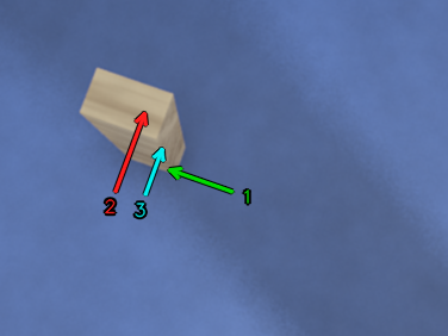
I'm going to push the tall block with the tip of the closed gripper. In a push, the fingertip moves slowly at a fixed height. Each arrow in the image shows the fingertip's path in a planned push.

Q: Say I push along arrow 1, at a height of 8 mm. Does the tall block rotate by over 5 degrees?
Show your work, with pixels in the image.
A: The push goes from [231, 191] to [170, 170].
In the image, it goes mostly left.
The center of mass is at [145, 134]. Projected to the push's height, it's at [156, 150].
The push's line passes below the center of mass.
Pushing left, below the center of mass, turns it clockwise.
Answer: Yes.
